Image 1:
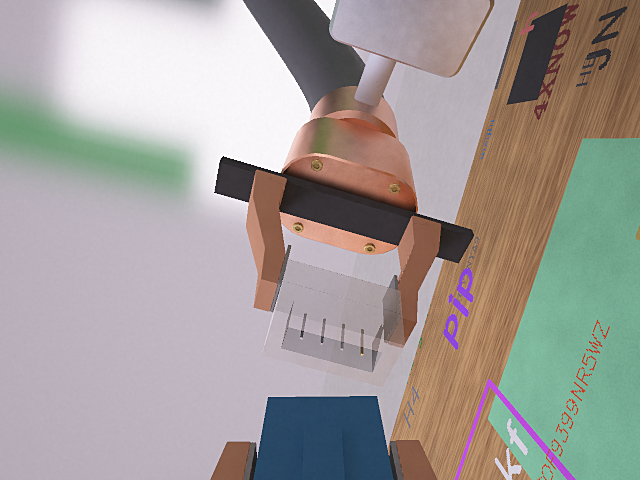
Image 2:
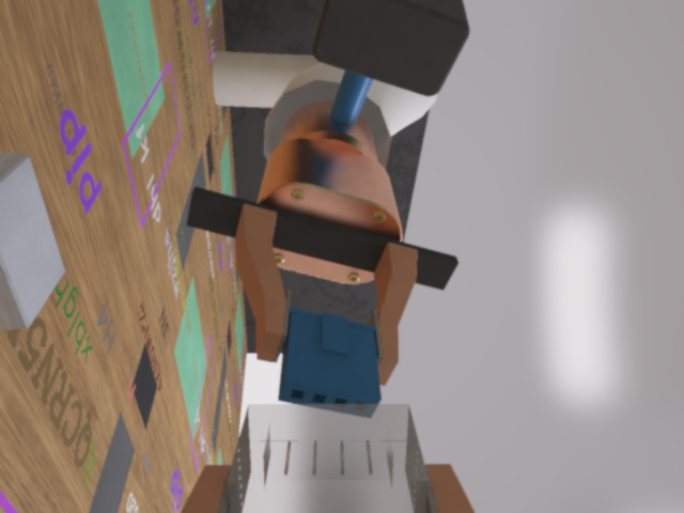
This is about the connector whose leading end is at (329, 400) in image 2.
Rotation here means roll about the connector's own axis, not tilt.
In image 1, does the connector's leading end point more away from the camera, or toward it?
Away
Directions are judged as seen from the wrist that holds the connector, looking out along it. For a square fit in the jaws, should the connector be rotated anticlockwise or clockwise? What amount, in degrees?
0.0°
